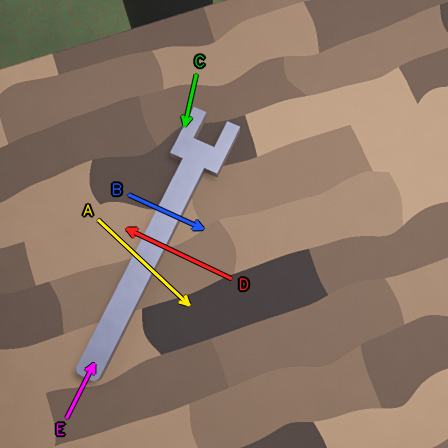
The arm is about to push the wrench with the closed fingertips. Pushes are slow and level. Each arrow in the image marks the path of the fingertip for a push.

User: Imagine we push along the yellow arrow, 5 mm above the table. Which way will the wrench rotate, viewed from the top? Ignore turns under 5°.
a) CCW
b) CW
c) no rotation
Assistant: a
